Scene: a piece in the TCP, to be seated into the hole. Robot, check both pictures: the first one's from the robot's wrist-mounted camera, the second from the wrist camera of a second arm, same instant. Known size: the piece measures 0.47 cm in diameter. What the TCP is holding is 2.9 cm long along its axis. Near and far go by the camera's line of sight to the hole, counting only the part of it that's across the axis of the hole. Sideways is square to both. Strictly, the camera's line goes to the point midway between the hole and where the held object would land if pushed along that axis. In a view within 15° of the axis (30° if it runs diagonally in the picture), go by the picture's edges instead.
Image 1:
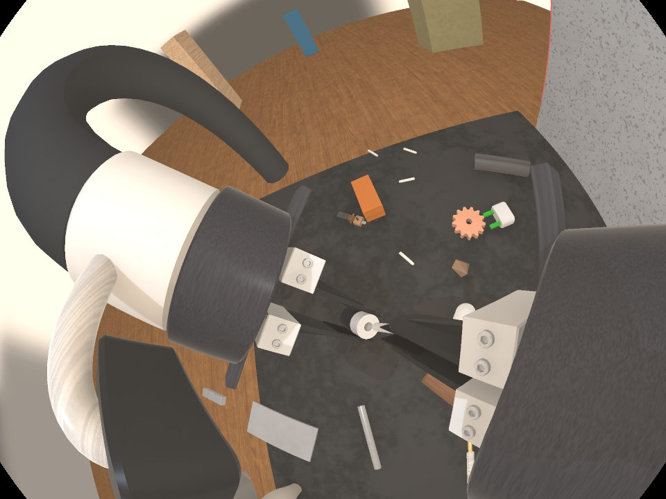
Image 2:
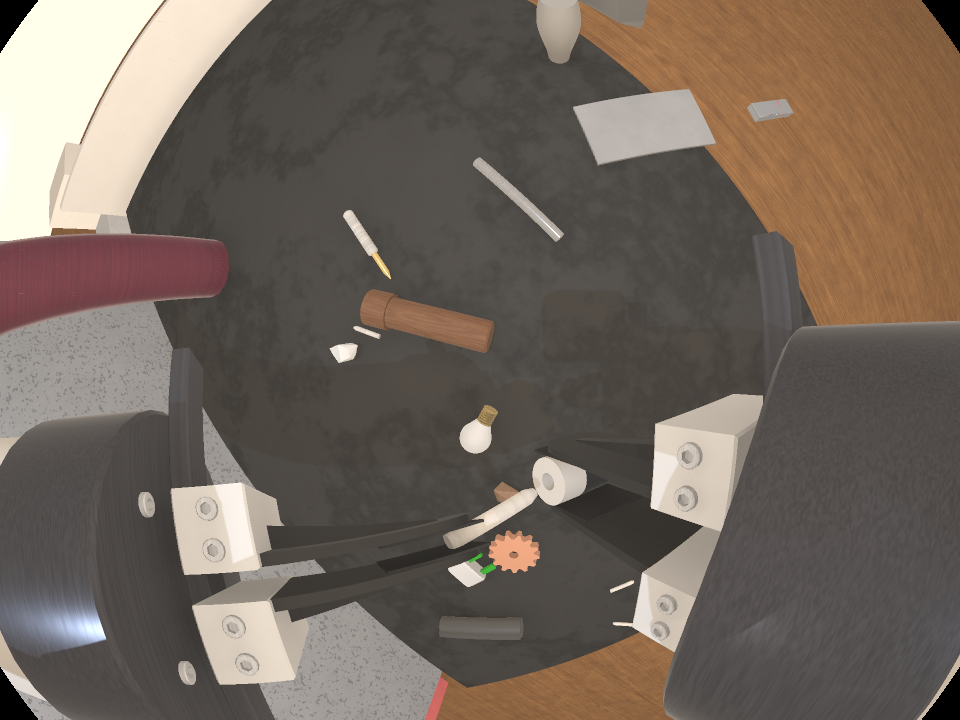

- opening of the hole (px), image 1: (368, 326)
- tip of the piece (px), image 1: (373, 326)
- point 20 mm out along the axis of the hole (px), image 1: (387, 337)
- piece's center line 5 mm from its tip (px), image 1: (378, 327)
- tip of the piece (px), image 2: (533, 492)
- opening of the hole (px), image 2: (547, 481)
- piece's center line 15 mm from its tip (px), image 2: (493, 517)
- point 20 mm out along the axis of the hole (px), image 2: (489, 500)
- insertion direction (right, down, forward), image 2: [0.87, -0.07, 0.49]
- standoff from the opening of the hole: 6 mm
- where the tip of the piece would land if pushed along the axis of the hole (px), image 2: (549, 487)
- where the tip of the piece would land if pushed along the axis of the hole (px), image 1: (368, 324)
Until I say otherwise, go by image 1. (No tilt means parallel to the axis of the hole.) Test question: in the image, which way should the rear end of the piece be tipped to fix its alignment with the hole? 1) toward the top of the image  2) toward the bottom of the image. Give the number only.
2
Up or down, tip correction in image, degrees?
Up 10°
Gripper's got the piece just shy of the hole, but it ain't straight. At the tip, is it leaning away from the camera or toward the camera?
Away
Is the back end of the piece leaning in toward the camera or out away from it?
toward
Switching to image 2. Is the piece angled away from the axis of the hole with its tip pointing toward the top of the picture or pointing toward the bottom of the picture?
up
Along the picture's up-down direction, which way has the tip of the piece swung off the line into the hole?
Upward
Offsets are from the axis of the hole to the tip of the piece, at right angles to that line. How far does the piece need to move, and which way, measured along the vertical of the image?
2 mm toward the top
